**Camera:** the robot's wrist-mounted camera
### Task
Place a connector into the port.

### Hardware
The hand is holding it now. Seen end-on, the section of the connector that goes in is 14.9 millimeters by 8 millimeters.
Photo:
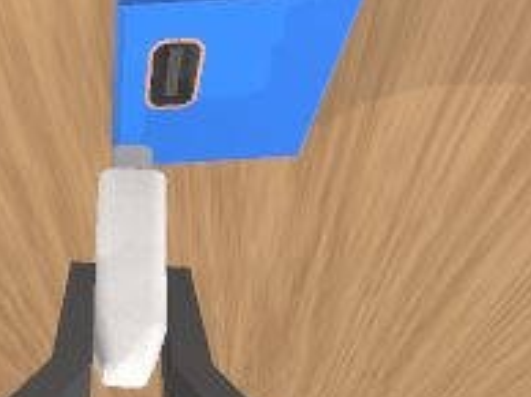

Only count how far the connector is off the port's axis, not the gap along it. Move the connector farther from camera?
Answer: No

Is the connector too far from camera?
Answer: Yes

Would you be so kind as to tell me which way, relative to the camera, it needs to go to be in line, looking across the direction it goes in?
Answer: Toward the camera

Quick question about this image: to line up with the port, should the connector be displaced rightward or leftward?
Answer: It should be displaced rightward.

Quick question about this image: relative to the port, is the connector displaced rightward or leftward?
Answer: It's displaced leftward.

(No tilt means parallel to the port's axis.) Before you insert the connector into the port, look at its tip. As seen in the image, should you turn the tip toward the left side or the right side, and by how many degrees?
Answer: The left side, 6 degrees
